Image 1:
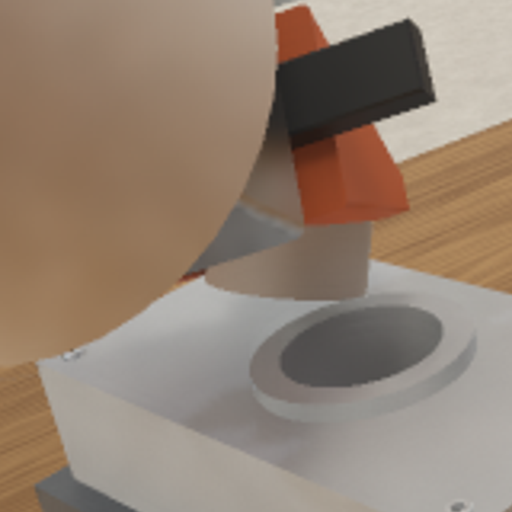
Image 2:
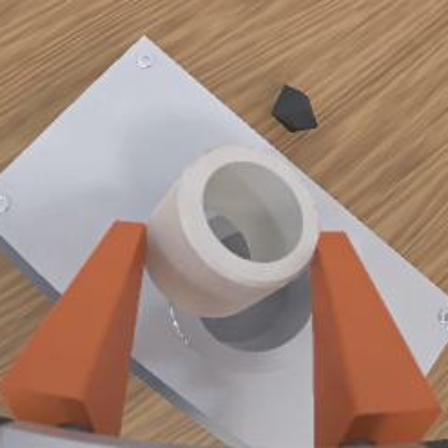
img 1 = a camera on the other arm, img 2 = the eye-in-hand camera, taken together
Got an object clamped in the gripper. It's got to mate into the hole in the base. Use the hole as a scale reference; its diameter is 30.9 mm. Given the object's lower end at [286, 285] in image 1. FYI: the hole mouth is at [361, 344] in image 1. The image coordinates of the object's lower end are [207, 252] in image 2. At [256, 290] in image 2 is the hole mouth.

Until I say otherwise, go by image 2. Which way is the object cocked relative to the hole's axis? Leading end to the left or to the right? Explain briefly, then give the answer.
Leading end at [207, 252]
20 mm back along its center line: [247, 216]
If it were straight, that would be at [224, 247]
The difference has a component of 24.9 px to the right
At about 5.14 px/mm, that's 24.9 / 5.14 = 4.8 mm
Its tail end leans asin(4.8 / 20) = 14° that way, so its leading end points to the left
=> left
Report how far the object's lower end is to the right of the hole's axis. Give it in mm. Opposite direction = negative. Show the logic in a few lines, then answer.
Leading end at [207, 252], hole at [256, 290]
Gap along the axis ≈ 9.9 mm
Pushed straight in, it lands at [200, 254]
Its miss has a component of 56.0 px to the left
Scale that way ≈ 4.07 px/mm
Offset = 56.0 / 4.07 = 13.8 mm
=> -13.8
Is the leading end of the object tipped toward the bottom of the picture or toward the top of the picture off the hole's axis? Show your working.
Leading end at [207, 252]
20 mm back along its center line: [247, 216]
If it were straight, that would be at [224, 247]
The difference has a component of 31.0 px toward the top of the picture
At about 5.16 px/mm, that's 31.0 / 5.16 = 6.0 mm
Its tail end leans asin(6.0 / 20) = 17° that way, so its leading end points toward the bottom of the picture
=> down
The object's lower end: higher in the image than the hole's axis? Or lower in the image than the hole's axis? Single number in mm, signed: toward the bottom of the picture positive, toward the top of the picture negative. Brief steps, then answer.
Leading end at [207, 252], hole at [256, 290]
Gap along the axis ≈ 9.9 mm
Pushed straight in, it lands at [200, 254]
Its miss has a component of 36.4 px toward the top of the picture
Scale that way ≈ 4.05 px/mm
Offset = 36.4 / 4.05 = 9.0 mm
=> -9.0
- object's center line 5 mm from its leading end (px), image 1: [288, 259]
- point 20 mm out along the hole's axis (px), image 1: [339, 247]
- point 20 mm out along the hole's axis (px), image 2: [280, 291]
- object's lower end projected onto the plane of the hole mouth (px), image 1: [297, 331]
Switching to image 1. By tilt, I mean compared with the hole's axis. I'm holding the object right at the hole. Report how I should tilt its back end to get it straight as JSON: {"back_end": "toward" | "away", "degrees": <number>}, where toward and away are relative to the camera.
{"back_end": "toward", "degrees": 14}
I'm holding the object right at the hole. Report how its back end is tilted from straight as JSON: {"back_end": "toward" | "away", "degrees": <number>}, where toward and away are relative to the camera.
{"back_end": "away", "degrees": 14}
